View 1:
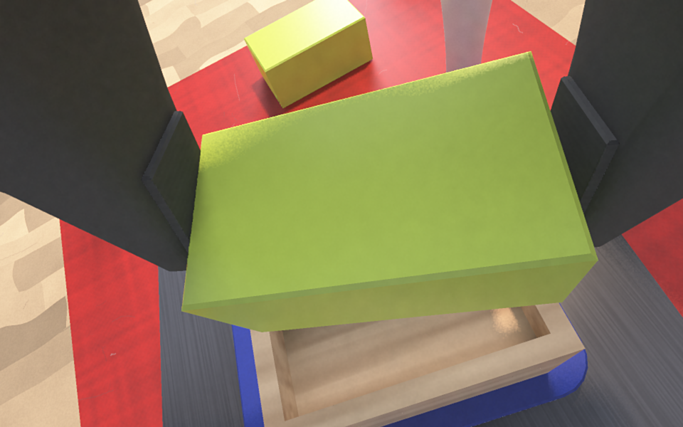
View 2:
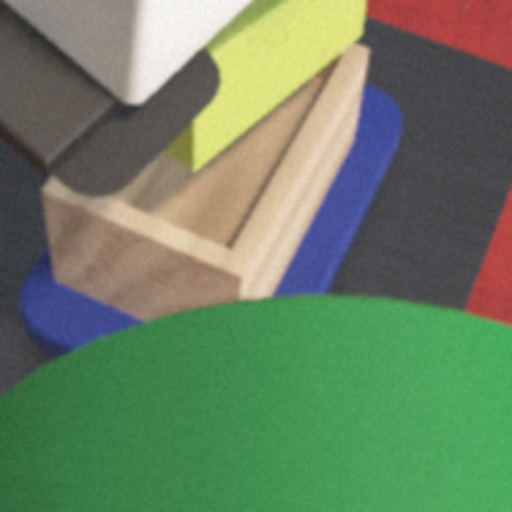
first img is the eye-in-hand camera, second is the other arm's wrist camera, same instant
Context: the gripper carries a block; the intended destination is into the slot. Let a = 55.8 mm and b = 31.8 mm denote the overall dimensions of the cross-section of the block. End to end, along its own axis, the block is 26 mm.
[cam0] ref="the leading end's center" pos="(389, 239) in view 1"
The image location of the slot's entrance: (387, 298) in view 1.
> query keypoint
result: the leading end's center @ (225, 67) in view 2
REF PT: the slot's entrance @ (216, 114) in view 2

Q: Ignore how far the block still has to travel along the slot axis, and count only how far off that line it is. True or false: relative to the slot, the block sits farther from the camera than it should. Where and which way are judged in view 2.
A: False
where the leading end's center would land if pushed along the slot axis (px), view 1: (400, 278)
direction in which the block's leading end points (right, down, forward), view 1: [0.31, 0.38, 0.87]
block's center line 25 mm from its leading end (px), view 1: (355, 184)
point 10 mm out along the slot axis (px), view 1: (382, 285)
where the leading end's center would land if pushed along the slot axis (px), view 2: (222, 135)
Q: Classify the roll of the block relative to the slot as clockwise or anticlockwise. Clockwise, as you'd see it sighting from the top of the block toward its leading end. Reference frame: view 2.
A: clockwise
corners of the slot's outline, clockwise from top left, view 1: (258, 271), (475, 194), (550, 333), (284, 421)
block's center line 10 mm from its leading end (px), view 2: (226, 30)
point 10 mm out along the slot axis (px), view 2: (217, 86)
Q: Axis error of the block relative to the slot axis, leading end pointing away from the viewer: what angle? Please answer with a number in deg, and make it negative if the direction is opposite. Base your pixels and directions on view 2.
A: -8
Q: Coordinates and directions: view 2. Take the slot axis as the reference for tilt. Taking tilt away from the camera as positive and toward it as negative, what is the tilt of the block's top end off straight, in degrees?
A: +8°
